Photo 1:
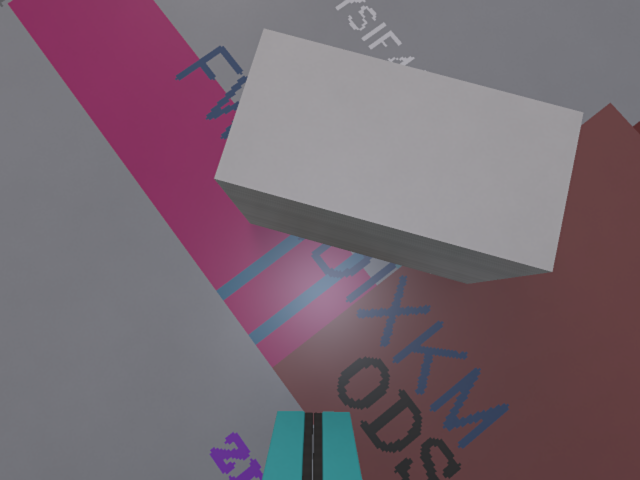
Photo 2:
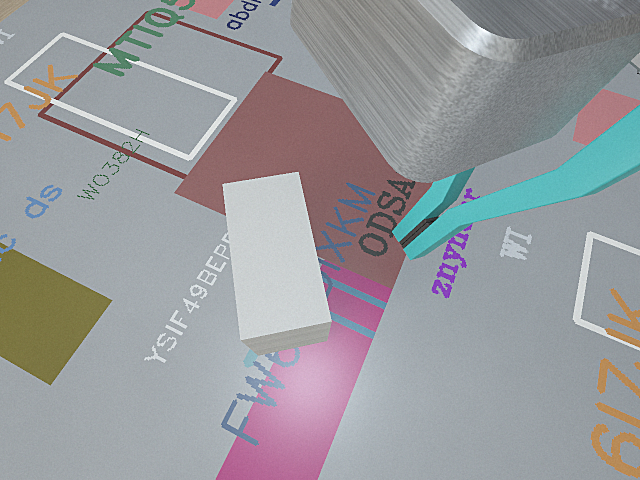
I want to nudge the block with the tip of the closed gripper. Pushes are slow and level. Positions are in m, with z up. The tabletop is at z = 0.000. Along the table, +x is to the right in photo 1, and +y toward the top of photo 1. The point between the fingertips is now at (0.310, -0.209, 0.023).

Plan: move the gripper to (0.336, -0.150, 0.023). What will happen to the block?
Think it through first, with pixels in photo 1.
The push goes from (313, 431) to (419, 184).
In photo 1, it goes mostly up.
The center of mass is at (383, 178).
The push's line passes right of the center of mass.
Pushing up, right of the center of mass, turns it counterclockwise.
Answer: It slides, and turns counterclockwise by about 20° (seen from above).
